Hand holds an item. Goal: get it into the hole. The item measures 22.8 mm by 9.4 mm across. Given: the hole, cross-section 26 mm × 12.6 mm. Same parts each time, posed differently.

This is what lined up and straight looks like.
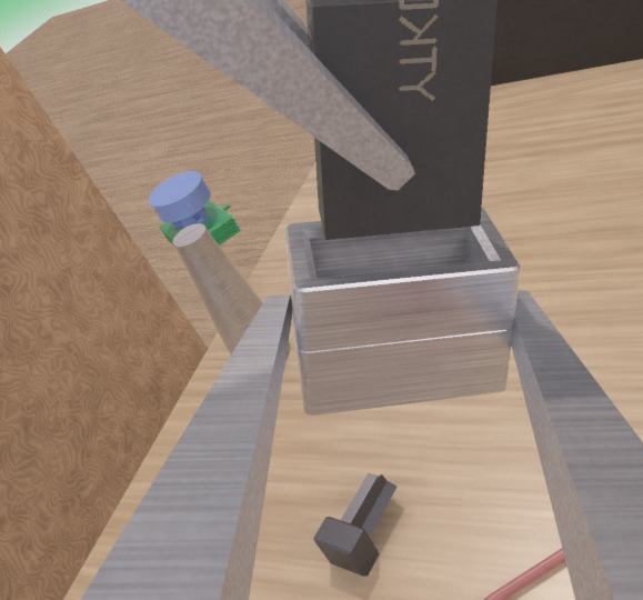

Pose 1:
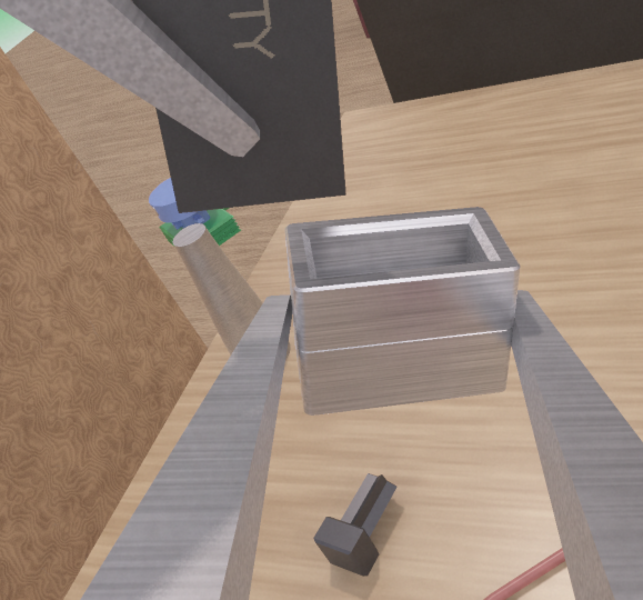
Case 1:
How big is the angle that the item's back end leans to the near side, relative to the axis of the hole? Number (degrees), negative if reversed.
-0.5
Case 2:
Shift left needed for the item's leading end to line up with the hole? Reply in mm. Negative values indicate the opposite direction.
-19.4
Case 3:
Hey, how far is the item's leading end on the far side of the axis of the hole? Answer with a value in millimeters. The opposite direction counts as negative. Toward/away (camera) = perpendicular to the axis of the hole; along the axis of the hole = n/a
-2.2
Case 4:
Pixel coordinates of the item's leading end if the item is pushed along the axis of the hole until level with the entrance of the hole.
(269, 257)
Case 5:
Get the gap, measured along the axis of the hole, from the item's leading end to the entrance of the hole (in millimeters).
11.1

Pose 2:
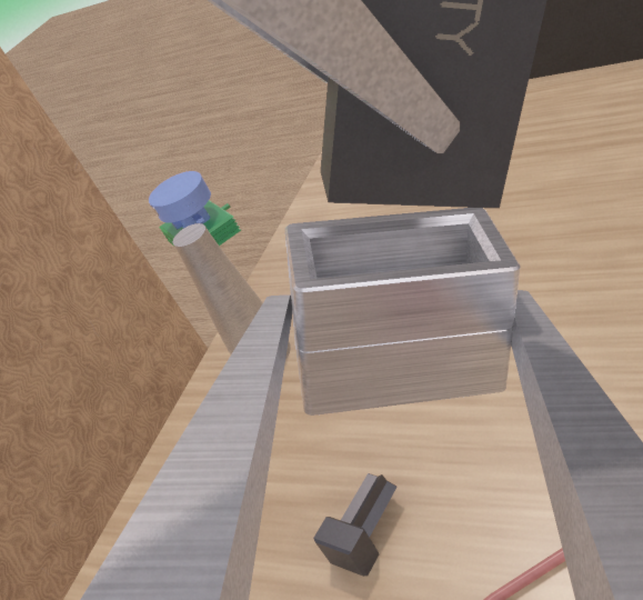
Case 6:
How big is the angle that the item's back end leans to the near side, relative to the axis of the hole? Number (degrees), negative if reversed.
-1.9
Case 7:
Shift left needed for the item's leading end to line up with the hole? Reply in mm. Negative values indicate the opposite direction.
1.5
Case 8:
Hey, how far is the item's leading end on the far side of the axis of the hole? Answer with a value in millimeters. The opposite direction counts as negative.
-8.4
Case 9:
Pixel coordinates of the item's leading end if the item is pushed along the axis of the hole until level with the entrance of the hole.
(407, 273)
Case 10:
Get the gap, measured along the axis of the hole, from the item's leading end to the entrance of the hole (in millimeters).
13.2

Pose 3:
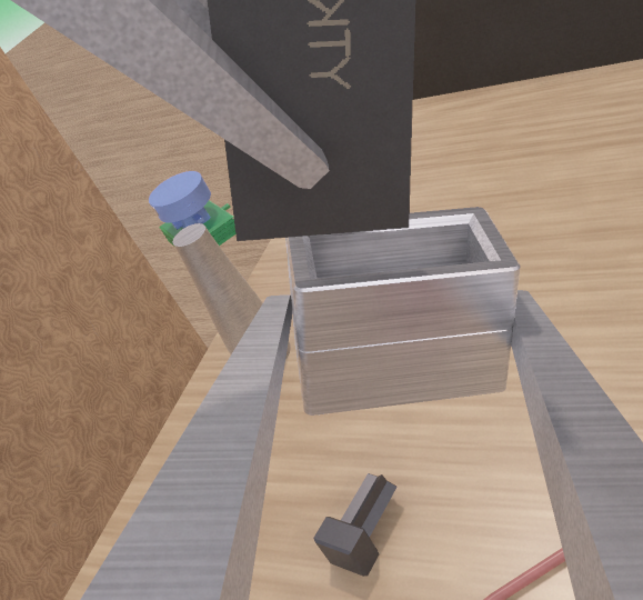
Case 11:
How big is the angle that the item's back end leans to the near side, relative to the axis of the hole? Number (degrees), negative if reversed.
0.6
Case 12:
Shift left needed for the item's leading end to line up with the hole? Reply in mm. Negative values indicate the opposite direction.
-11.0
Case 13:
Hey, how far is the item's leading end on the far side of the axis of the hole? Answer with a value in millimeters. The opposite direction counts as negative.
-8.3
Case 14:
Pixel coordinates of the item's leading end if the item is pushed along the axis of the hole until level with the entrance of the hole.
(324, 275)
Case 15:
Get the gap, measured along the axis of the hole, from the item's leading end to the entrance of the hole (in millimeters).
9.2

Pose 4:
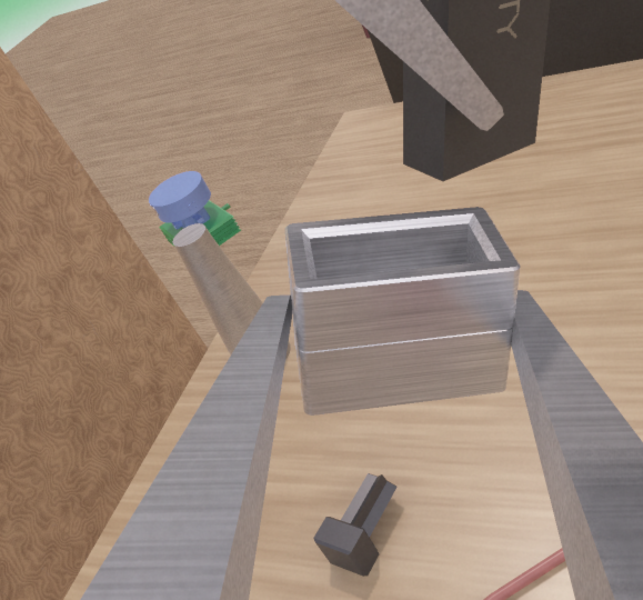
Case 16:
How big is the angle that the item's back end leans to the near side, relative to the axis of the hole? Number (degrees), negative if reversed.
-0.3
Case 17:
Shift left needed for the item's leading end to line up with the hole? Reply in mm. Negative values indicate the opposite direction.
11.2
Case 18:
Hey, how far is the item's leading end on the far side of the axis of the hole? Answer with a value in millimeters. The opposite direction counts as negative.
21.1
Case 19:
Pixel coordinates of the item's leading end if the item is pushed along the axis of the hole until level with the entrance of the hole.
(468, 185)
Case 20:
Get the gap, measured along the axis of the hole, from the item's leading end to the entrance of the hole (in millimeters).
5.9

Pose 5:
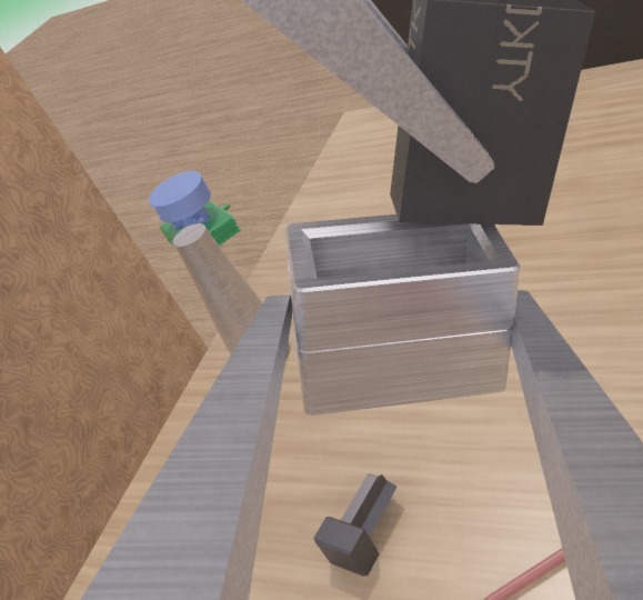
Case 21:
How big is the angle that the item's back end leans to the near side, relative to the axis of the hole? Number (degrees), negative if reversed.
-1.7
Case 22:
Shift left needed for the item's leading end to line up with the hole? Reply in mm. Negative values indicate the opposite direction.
10.3
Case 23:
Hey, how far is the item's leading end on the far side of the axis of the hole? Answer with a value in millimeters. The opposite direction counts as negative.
7.2
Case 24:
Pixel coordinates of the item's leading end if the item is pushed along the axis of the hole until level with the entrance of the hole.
(464, 223)
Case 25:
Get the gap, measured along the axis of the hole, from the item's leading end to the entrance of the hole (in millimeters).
2.3

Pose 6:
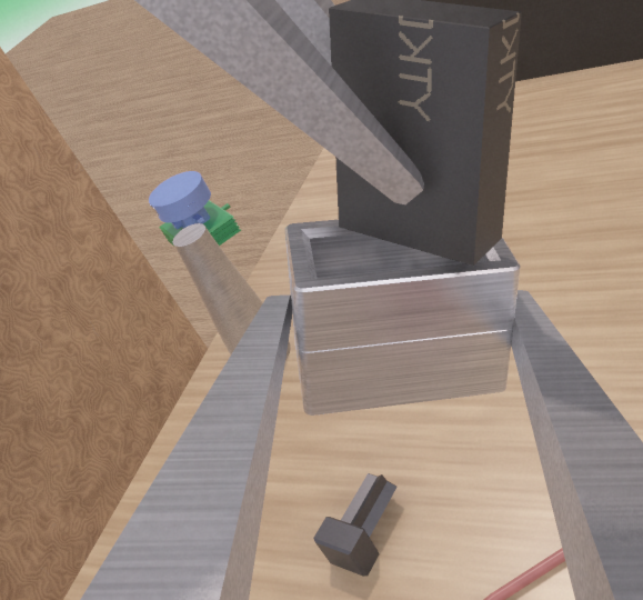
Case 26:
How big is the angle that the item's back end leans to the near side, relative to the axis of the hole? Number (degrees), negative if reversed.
-1.4
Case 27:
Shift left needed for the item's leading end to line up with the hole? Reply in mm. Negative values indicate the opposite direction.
3.2
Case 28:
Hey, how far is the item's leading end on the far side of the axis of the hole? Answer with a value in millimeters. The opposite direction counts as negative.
-0.8
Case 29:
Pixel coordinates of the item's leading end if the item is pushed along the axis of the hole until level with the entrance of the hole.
(418, 246)
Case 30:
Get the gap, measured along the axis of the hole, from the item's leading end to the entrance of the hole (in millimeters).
2.4
